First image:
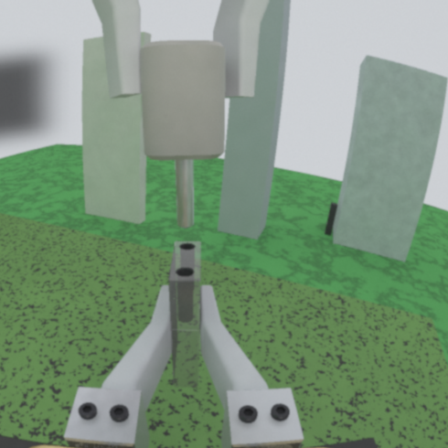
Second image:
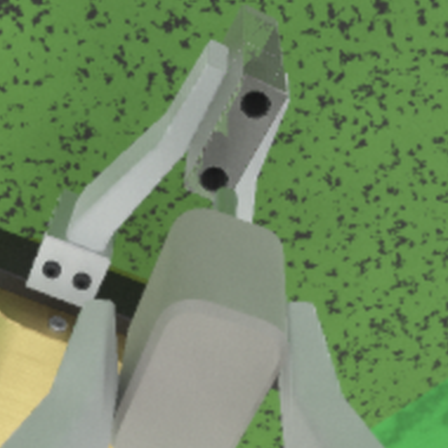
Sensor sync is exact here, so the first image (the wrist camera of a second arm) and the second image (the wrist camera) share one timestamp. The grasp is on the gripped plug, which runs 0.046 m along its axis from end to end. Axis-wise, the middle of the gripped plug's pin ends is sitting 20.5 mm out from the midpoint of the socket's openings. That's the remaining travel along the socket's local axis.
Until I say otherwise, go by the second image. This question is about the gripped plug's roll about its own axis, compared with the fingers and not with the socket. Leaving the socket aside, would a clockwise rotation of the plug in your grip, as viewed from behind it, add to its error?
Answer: Yes
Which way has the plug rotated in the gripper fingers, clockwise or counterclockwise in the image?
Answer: Clockwise
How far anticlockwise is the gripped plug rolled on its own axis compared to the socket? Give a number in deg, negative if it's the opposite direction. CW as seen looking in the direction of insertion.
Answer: 5
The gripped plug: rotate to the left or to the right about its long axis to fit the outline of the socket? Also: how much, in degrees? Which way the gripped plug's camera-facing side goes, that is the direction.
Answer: right, 5 degrees
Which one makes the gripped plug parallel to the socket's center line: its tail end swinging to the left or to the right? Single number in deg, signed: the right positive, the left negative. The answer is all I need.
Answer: 1
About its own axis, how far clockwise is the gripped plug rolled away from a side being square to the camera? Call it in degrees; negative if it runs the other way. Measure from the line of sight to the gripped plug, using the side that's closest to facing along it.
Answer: 17
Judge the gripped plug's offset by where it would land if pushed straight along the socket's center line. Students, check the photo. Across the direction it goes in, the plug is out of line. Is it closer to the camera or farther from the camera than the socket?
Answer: Farther
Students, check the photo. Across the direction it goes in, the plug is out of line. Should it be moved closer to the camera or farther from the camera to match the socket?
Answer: Closer
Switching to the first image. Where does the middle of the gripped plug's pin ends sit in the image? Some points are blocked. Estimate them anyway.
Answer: [184, 213]
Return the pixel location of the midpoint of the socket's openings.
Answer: [186, 258]
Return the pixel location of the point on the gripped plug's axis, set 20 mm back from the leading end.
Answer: [182, 145]
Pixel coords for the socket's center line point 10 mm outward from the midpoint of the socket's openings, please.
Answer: [186, 231]
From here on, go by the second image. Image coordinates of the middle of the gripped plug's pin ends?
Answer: [207, 237]
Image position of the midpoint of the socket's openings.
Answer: [234, 143]
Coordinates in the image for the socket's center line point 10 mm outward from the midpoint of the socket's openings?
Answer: [233, 165]
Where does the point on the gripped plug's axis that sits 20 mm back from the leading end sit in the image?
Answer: [202, 298]
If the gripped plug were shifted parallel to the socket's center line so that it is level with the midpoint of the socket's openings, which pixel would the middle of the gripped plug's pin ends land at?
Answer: [210, 186]
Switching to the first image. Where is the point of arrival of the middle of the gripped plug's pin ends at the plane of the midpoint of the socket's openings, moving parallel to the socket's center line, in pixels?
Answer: [184, 274]
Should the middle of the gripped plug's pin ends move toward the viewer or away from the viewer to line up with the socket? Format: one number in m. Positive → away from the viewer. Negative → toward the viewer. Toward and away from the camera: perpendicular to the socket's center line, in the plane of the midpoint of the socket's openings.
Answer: 0.0112
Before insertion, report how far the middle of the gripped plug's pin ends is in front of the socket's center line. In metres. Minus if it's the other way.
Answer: 0.0112
